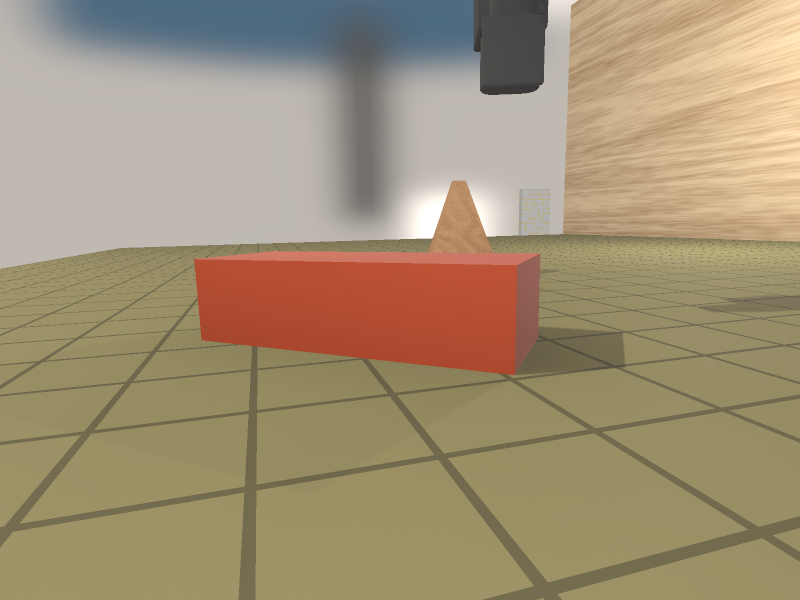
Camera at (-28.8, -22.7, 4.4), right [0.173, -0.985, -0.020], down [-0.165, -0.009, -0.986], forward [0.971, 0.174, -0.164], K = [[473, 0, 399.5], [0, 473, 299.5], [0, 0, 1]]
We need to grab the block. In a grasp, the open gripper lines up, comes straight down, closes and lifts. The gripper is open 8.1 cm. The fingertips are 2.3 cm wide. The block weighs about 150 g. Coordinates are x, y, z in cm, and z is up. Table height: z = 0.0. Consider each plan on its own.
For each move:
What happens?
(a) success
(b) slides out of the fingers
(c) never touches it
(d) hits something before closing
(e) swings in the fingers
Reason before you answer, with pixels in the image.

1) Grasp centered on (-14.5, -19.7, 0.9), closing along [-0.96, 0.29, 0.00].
Open fingertips: (306, 371) and (435, 311)
Their height above the table: 0.9 cm
Way in: a finger hits the block at (410, 253).
Answer: d

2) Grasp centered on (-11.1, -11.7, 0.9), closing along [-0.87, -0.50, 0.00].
Open fingertips: (217, 296) and (212, 330)
Their height above the table: 0.9 cm
Way in: clear.
The fingers overlap it by 2.3 cm from their tips.
They meet a corner or a slope.
That's too steep for friction to hold.
Answer: b
